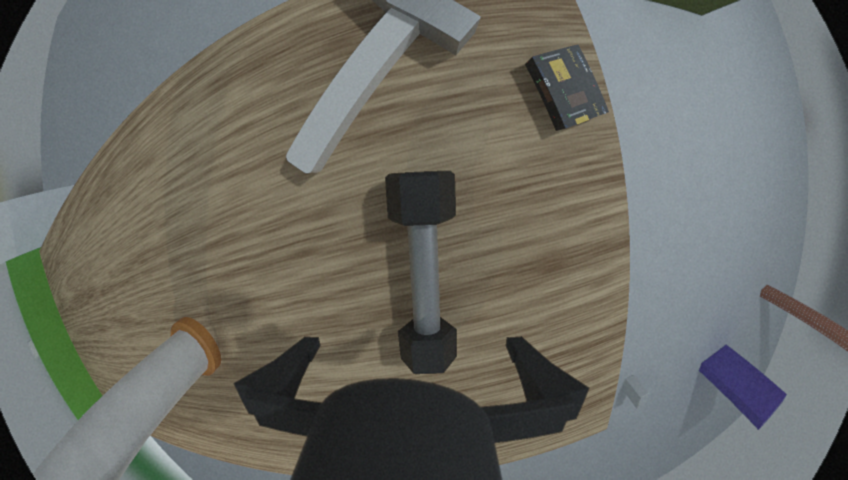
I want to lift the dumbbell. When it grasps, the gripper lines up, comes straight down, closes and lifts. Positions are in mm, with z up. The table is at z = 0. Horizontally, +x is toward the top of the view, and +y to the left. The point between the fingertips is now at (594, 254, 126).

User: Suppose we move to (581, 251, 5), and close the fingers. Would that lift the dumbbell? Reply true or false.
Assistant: true

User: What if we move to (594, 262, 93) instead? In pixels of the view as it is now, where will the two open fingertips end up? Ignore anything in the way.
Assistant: (325, 312) and (481, 312)

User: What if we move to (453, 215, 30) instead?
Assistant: (407, 398) and (501, 395)

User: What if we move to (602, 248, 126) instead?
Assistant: (327, 330) and (518, 328)

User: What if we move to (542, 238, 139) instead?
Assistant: (354, 422) and (522, 418)

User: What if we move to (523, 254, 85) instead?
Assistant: (352, 384) and (480, 384)

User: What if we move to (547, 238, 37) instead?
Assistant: (377, 329) and (491, 327)

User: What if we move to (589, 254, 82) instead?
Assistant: (341, 312) and (489, 311)

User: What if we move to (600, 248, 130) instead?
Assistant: (325, 338) and (520, 336)
